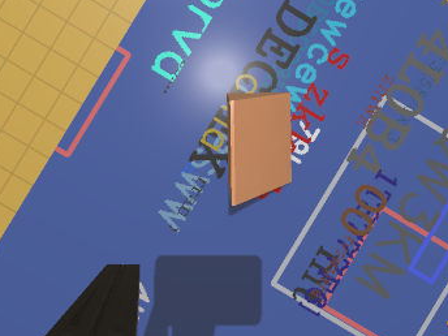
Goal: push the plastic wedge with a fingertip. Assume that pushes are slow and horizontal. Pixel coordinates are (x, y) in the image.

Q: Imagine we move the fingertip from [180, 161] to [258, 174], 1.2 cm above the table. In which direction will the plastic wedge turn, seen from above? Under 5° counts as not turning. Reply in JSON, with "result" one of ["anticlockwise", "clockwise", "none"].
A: {"result": "anticlockwise"}
